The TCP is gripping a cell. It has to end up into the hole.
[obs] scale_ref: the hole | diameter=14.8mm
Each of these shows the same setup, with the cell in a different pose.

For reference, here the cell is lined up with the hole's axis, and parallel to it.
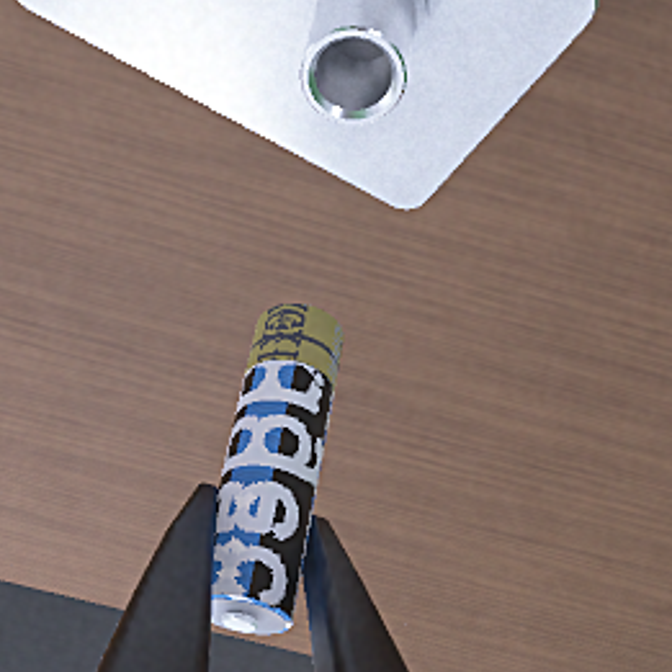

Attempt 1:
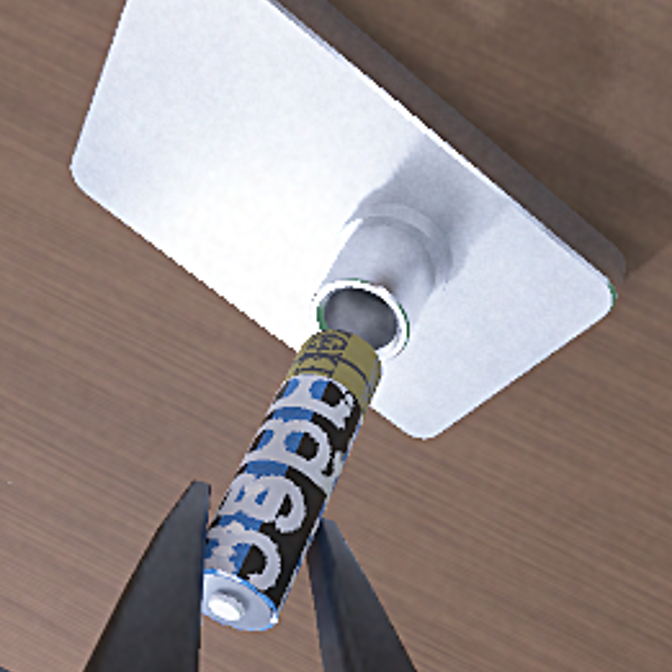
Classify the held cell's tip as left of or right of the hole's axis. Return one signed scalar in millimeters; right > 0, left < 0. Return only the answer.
+0.6
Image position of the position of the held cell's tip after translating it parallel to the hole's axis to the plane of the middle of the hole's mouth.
(384, 281)

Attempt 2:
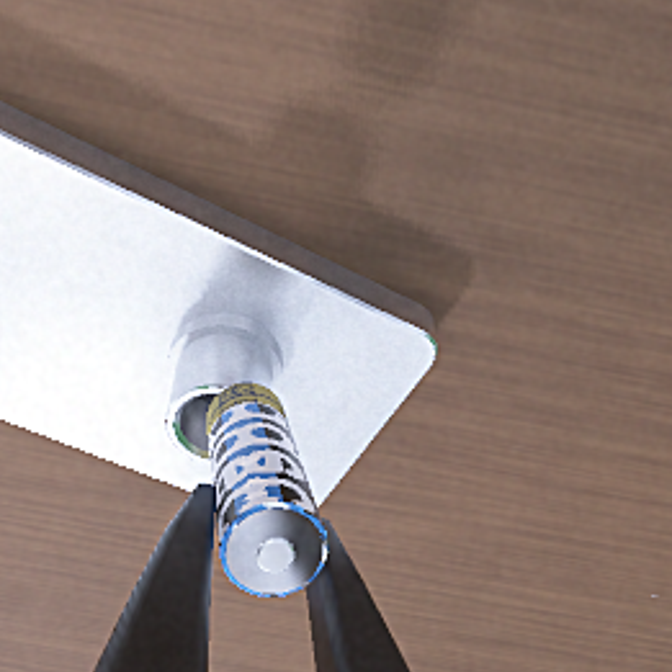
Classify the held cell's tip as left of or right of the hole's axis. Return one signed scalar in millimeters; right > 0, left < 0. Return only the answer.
+5.2
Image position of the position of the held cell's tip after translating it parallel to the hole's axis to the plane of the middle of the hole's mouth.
(247, 400)

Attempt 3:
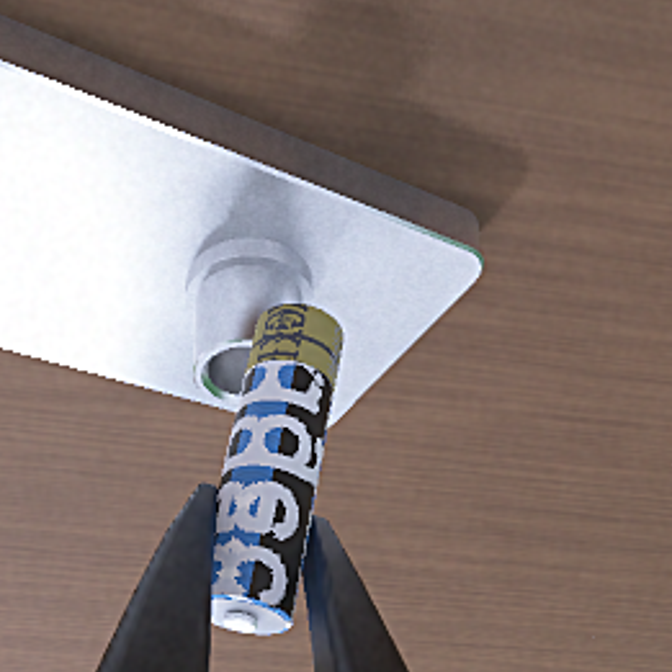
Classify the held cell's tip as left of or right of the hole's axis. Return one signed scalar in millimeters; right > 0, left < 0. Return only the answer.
+8.9
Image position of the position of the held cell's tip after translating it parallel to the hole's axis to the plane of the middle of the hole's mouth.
(300, 321)

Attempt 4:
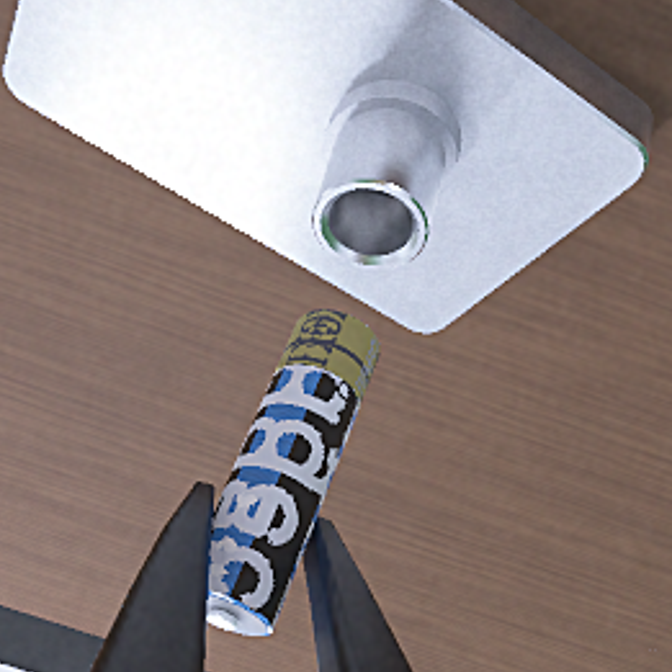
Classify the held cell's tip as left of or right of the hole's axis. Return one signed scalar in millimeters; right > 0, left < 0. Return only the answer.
0.0
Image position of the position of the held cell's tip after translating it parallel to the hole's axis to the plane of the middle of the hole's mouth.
(368, 229)

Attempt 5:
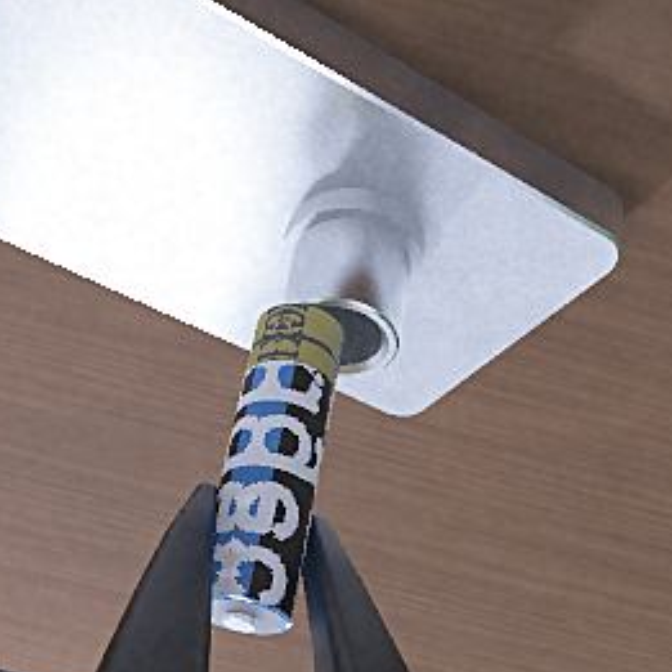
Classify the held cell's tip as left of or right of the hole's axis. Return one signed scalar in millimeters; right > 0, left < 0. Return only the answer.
-6.1
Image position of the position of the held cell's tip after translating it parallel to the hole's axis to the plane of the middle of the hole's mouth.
(300, 331)

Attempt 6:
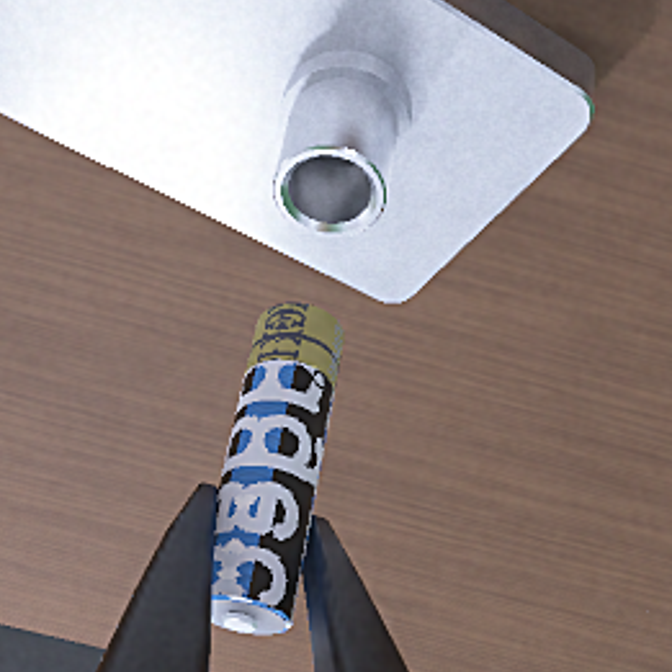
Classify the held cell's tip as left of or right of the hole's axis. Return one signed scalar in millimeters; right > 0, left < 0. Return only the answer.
0.0
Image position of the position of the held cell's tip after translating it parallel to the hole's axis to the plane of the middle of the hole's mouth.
(328, 195)

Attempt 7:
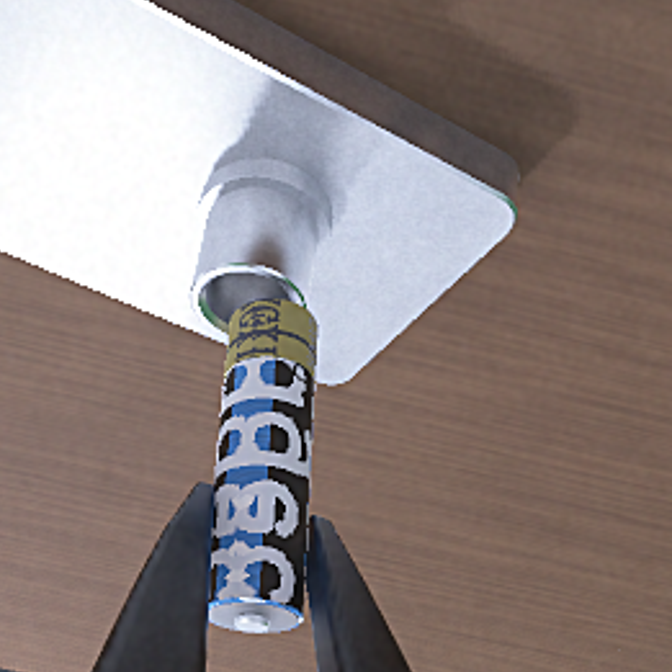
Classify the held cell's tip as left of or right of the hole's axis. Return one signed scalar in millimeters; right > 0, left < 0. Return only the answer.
+4.8
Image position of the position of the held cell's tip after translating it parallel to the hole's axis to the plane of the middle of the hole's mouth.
(279, 295)
